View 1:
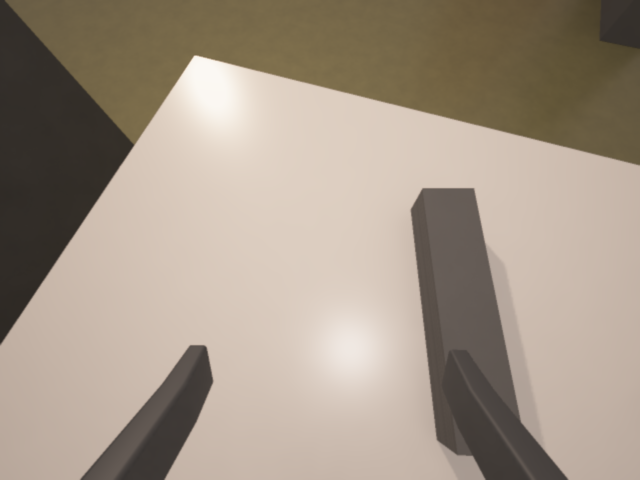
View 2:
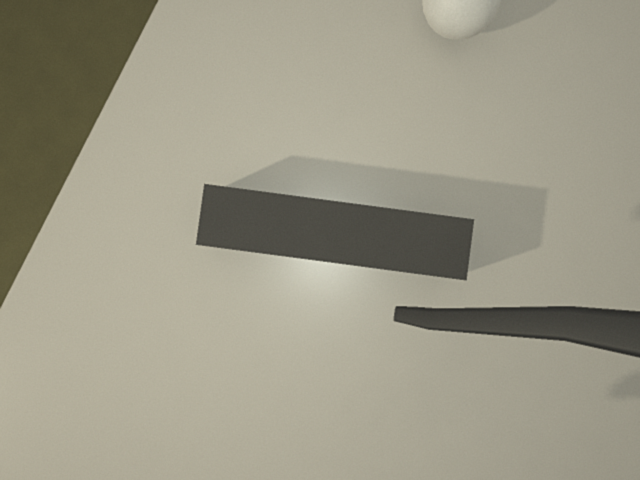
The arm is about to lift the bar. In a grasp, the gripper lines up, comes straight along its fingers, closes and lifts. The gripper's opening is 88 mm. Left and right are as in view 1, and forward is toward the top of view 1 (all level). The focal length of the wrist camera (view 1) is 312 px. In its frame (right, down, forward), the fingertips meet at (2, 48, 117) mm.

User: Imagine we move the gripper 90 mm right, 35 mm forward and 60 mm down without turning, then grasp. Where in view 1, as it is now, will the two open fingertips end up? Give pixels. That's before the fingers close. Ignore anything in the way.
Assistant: (403, 300) and (554, 302)

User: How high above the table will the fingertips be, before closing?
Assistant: 27 mm

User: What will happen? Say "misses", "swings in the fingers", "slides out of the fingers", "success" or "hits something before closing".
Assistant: success

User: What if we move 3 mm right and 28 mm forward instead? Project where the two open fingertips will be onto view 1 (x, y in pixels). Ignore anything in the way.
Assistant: (226, 291) and (442, 294)

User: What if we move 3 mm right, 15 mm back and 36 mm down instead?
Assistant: (238, 397) and (428, 401)

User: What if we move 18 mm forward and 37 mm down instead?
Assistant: (240, 325) and (413, 328)

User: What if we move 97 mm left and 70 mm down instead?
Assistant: (88, 362) and (235, 365)
